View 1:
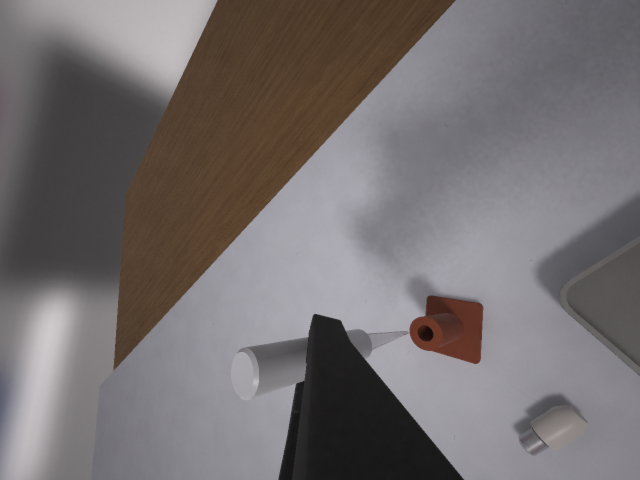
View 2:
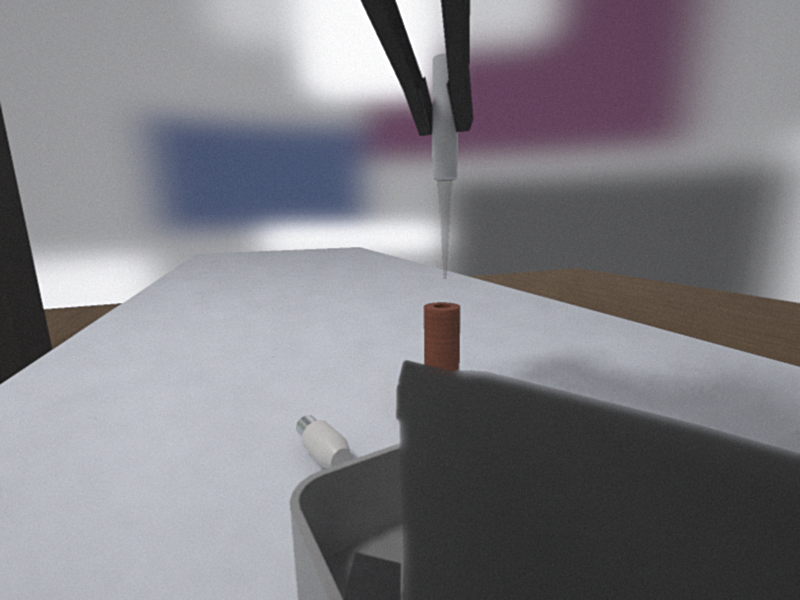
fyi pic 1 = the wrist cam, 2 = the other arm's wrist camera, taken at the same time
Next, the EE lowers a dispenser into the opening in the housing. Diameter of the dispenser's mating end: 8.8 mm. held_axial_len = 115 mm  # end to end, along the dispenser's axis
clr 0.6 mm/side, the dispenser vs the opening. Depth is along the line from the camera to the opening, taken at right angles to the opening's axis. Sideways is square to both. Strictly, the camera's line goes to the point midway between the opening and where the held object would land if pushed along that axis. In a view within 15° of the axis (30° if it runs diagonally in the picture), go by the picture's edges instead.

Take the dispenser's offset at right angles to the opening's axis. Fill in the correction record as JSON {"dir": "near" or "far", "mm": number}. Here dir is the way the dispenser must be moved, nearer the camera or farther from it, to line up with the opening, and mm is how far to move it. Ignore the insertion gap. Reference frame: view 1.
{"dir": "near", "mm": 4.8}

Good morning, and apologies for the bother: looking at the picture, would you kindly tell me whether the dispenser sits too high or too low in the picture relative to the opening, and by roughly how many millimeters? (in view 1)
Too high, by 3.2 mm
